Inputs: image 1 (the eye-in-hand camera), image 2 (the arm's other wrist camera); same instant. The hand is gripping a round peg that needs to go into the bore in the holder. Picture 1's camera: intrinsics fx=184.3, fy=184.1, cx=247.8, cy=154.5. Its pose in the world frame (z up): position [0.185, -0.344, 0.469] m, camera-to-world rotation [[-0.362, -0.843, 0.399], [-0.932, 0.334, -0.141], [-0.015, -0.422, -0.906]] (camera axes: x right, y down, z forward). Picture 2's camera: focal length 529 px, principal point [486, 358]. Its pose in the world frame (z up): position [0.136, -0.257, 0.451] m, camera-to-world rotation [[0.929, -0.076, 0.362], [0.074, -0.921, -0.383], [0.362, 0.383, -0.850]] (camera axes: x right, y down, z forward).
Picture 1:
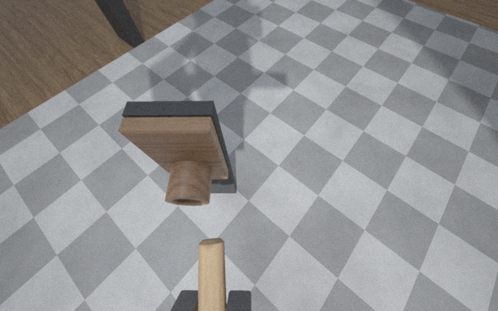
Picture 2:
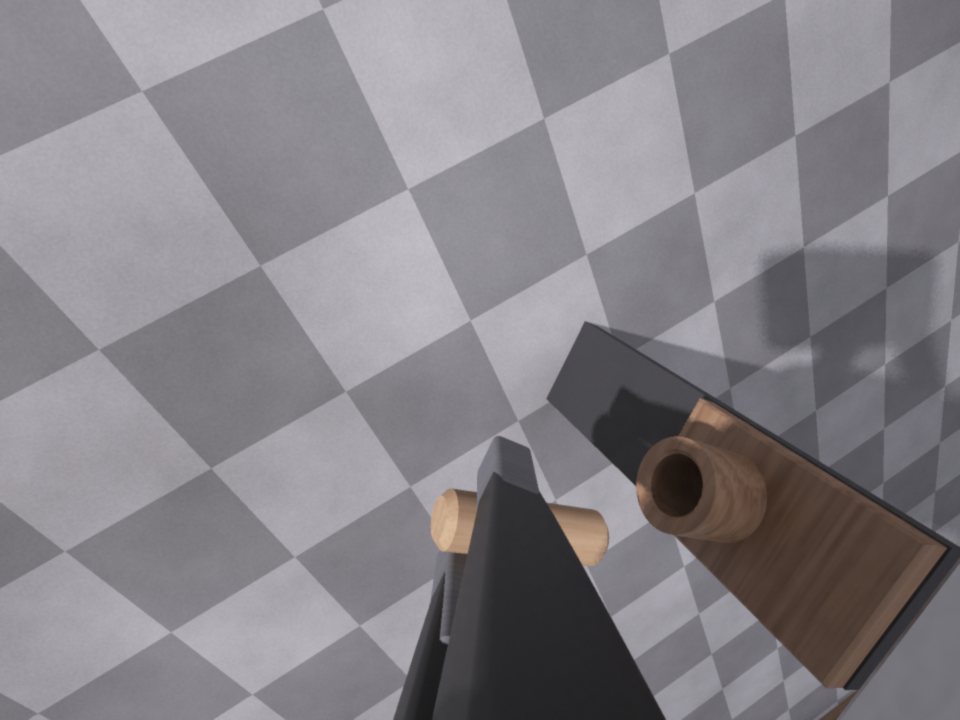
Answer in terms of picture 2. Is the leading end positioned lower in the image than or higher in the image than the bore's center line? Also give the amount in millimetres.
13.3 mm lower

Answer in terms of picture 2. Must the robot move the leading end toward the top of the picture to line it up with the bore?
yes

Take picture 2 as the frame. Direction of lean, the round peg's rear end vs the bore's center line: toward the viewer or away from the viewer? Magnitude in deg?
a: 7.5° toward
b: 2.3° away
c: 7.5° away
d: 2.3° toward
c

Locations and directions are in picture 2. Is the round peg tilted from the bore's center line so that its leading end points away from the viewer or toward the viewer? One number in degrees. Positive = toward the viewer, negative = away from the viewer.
7.5

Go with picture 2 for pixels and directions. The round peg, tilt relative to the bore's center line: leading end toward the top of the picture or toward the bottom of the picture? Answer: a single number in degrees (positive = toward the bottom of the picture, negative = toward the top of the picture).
-1.2

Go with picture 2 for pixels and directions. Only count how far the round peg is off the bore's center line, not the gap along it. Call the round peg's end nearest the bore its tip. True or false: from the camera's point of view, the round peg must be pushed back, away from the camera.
False
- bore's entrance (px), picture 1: [187, 202]
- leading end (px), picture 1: [211, 239]
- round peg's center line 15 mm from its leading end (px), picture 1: [212, 280]
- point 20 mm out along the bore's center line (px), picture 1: [181, 249]
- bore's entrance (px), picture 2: [673, 484]
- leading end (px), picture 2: [597, 538]
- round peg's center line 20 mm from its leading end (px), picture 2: [508, 526]
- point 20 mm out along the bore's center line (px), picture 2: [604, 468]
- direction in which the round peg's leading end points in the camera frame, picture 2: [0.90, 0.23, 0.37]
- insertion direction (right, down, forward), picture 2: [0.84, 0.26, 0.48]
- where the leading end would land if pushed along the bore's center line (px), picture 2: [652, 545]
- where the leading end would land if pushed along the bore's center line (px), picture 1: [214, 200]
